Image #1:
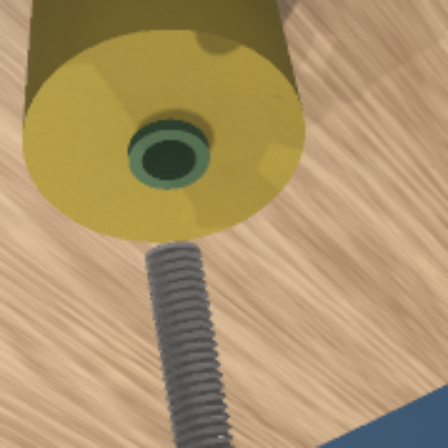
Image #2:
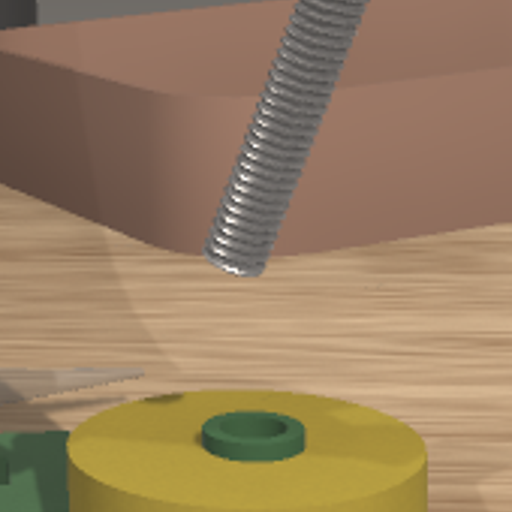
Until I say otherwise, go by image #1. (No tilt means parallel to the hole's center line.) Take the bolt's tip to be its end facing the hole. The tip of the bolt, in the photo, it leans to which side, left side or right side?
left
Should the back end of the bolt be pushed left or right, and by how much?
Left, 4°
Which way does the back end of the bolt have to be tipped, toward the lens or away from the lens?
Toward the lens
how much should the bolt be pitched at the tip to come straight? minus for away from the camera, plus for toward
-21°
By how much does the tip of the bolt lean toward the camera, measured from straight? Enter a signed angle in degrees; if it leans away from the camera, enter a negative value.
21°
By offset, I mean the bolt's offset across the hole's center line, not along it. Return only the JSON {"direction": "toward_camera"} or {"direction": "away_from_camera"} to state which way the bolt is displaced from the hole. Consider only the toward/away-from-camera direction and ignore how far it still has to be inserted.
{"direction": "toward_camera"}
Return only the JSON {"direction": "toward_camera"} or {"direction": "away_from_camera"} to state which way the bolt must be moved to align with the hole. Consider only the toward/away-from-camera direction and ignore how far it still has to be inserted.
{"direction": "away_from_camera"}
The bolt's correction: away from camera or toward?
Away from the camera.
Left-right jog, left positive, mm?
-0.7 mm
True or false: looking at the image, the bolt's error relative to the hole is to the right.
False
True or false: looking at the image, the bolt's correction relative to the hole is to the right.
True
